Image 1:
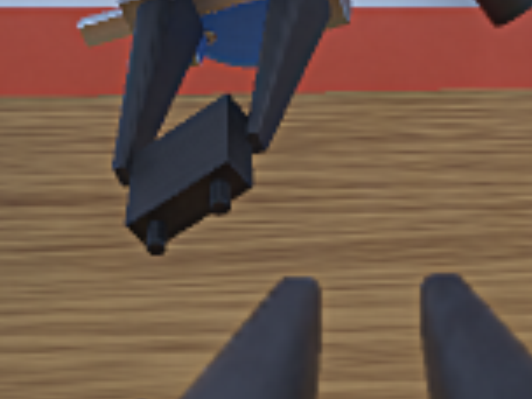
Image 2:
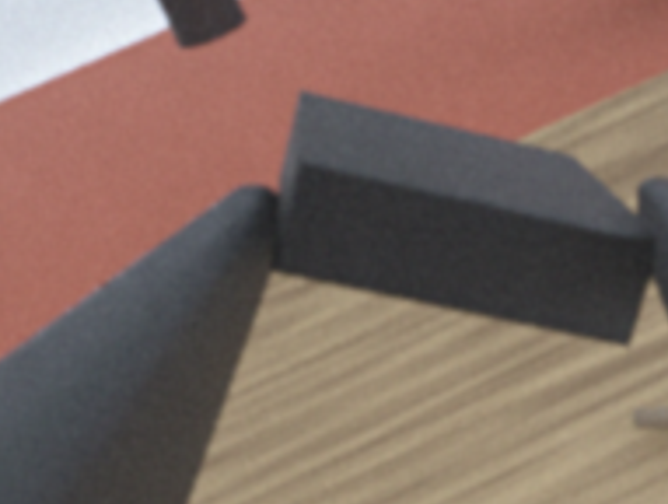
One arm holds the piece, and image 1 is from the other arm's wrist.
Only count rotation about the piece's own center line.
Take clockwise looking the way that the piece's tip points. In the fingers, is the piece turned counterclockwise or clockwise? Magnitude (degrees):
16.1 deg clockwise

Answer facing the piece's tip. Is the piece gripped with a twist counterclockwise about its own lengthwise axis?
Yes
